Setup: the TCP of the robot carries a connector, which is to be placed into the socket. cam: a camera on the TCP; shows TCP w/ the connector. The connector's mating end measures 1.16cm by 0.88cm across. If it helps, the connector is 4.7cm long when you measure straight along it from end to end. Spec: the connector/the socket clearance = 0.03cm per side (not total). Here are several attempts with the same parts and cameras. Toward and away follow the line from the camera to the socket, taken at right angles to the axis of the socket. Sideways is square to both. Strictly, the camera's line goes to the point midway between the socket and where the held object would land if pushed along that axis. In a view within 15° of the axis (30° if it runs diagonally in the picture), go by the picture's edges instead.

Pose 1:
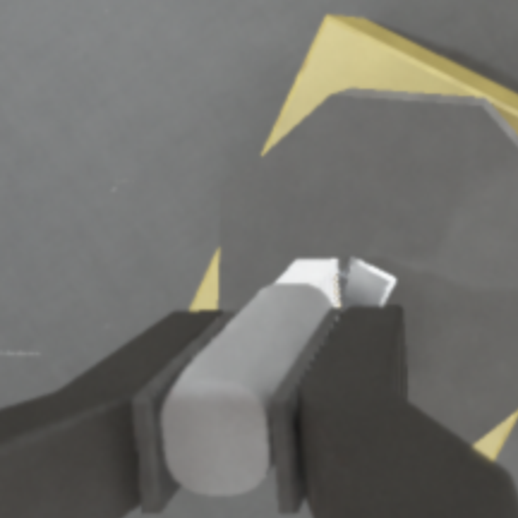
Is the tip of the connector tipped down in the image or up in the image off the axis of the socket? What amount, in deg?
0.0°
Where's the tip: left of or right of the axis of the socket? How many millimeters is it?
Left, 4.3 mm
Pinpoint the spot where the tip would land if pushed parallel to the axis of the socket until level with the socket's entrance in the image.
(332, 276)
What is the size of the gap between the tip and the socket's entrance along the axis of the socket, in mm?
9.6 mm

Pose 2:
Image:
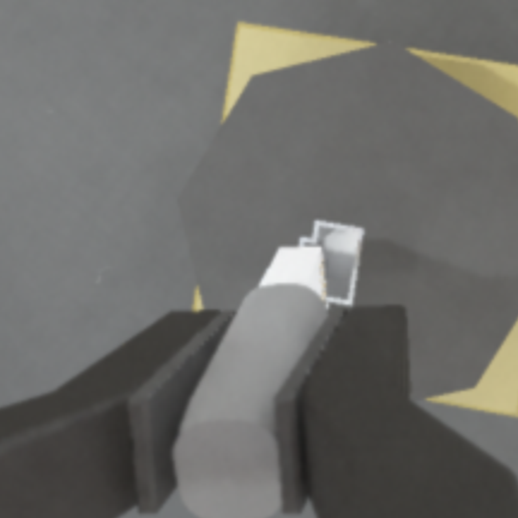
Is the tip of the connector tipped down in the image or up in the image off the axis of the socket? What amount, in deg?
Up, 14.0°
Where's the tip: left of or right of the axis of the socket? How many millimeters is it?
Left, 2.4 mm
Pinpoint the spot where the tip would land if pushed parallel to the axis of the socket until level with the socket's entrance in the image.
(320, 266)
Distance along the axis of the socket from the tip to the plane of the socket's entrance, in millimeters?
Unclear when looking along the axis: about 10 to 25 mm. A side view would help.

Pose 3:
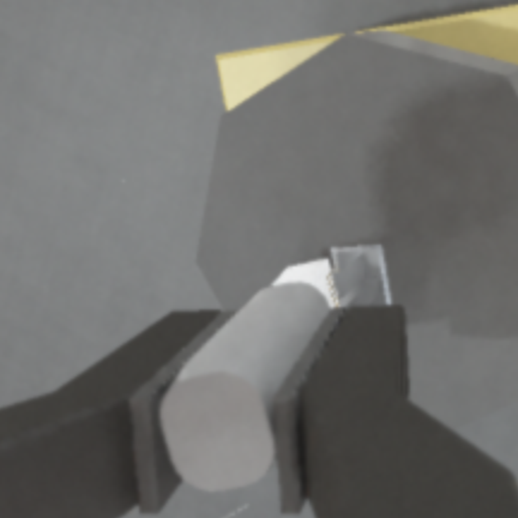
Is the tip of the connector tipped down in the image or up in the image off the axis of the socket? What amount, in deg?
Down, 3.3°
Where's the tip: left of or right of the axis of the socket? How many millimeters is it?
Left, 7.6 mm
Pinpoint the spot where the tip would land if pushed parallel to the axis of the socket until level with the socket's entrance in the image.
(319, 295)
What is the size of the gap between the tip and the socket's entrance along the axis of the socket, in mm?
0.8 mm

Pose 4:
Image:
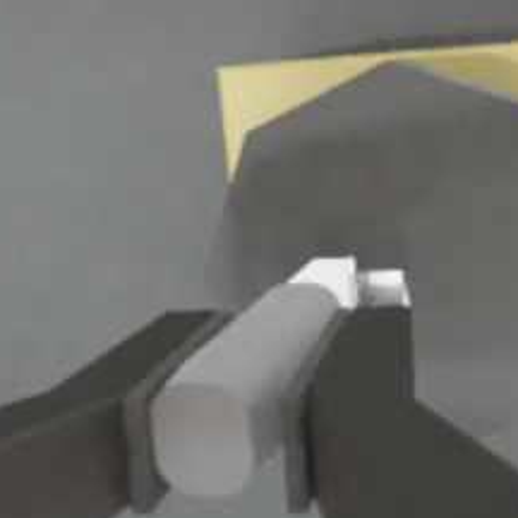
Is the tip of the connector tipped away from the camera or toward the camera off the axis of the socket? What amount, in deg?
Toward, 3.8°
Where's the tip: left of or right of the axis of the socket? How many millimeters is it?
Left, 7.5 mm
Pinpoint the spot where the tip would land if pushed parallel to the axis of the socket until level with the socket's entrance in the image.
(340, 289)
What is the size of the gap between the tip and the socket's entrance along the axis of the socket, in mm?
1.8 mm

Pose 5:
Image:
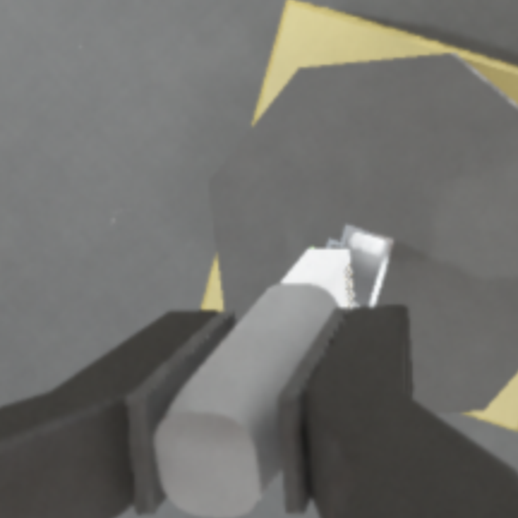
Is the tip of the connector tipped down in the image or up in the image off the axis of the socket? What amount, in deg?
Up, 7.8°
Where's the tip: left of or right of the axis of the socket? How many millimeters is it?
Left, 2.5 mm
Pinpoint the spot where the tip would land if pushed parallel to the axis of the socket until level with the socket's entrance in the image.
(344, 265)
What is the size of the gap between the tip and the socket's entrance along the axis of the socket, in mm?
10.2 mm

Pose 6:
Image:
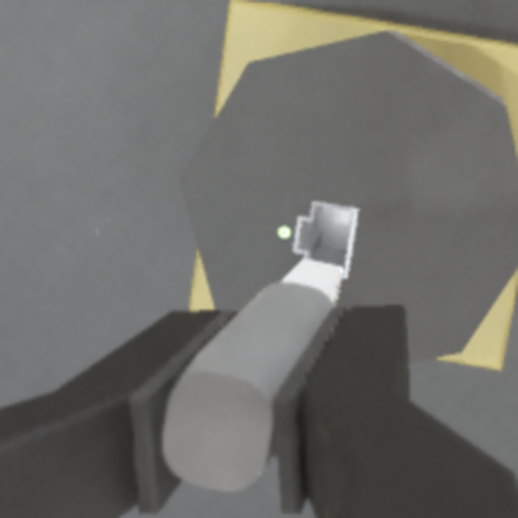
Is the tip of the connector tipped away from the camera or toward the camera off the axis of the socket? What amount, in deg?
Away, 0.6°
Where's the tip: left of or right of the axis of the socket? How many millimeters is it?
Right, 3.1 mm
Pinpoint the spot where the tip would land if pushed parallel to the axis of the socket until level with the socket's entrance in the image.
(337, 259)
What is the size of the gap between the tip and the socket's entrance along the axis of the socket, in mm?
20.9 mm

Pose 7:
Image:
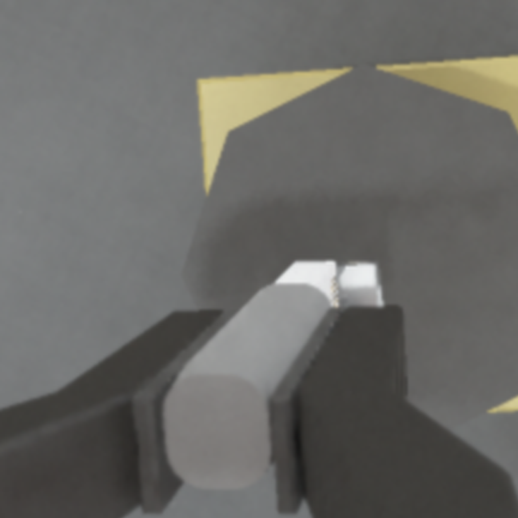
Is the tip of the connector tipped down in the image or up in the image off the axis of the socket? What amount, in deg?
Up, 4.2°
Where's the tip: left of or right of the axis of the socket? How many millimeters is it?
Left, 5.6 mm
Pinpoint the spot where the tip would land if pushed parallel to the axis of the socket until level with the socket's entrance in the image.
(323, 288)
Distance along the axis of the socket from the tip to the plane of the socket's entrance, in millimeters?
Unclear when looking along the axis: about 4 to 19 mm. A side view would help.
